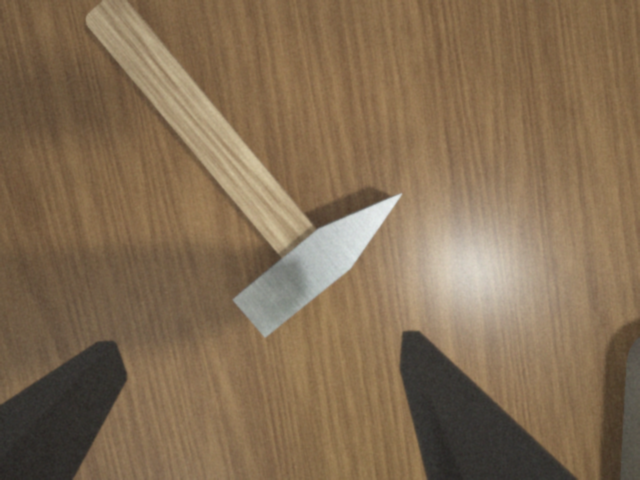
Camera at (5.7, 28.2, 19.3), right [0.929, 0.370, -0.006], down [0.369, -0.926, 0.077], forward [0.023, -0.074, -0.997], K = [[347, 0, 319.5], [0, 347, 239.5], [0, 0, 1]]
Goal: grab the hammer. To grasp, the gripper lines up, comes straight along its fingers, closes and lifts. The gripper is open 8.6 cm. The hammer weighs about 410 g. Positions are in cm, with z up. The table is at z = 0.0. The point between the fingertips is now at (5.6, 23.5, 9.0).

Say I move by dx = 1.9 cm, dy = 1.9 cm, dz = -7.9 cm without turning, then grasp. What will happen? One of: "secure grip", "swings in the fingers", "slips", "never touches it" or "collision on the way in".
collision on the way in

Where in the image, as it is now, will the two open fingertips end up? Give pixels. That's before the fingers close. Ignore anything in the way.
(253, 277) and (414, 272)

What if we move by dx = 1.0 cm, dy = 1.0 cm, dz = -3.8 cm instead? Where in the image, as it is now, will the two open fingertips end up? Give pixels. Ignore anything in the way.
(205, 306) and (411, 299)
